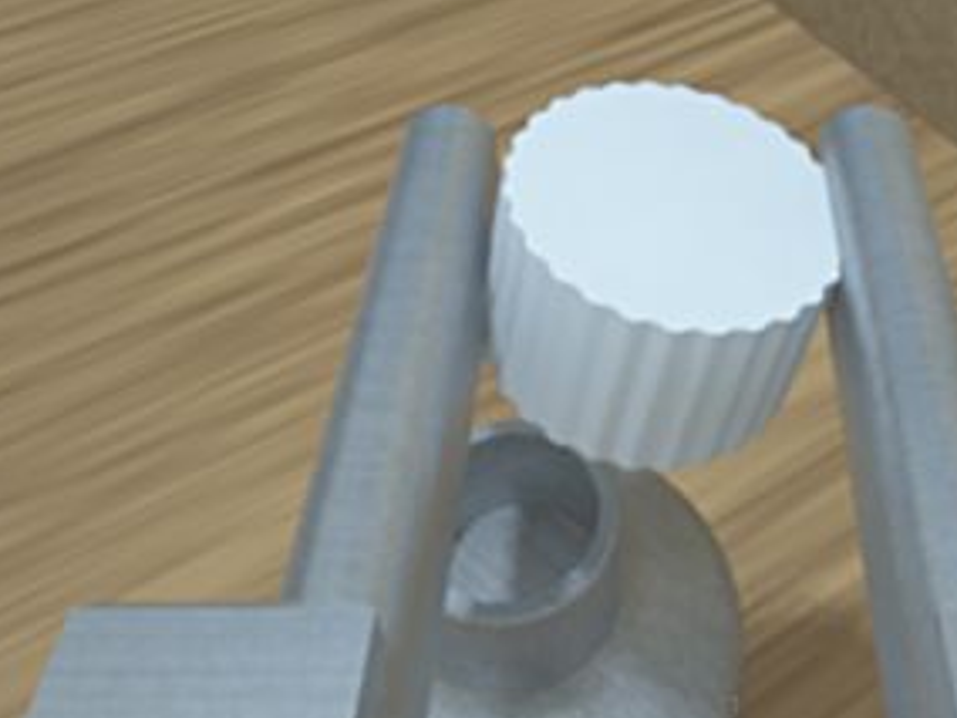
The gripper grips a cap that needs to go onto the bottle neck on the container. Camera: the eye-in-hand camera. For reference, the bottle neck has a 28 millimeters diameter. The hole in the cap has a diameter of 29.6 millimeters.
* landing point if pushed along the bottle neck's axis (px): (640, 506)
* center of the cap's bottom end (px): (638, 329)
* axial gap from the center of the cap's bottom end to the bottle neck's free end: 0.0337 m
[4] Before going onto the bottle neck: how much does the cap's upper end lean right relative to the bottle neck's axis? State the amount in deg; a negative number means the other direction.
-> 12
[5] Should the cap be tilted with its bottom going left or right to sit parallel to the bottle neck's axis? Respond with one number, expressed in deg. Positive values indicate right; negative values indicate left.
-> 12
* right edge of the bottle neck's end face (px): (614, 500)
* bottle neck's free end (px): (508, 512)
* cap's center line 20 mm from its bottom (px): (677, 197)
